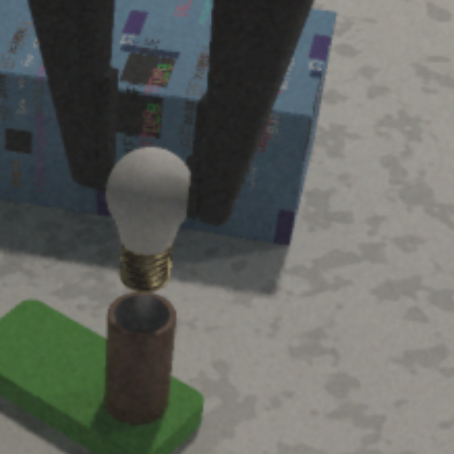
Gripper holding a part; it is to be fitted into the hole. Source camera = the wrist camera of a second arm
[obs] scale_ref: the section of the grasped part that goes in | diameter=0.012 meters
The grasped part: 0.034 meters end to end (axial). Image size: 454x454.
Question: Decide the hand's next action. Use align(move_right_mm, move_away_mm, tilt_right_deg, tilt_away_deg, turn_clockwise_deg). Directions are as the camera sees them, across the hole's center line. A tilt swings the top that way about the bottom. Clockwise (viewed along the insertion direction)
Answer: align(0.0, 0.1, 0, 0, 0)
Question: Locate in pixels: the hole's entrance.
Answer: (141, 313)
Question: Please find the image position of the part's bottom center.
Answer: (144, 277)
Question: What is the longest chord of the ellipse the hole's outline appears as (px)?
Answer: 56
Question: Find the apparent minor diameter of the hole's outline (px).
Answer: 38
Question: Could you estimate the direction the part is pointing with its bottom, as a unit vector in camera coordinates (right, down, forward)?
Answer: [0.02, 0.62, 0.78]
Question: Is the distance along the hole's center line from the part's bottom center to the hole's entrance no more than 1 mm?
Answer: no
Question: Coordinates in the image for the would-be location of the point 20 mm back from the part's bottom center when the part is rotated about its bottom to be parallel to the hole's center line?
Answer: (148, 209)
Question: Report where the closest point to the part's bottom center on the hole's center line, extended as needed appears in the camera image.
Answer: (144, 277)
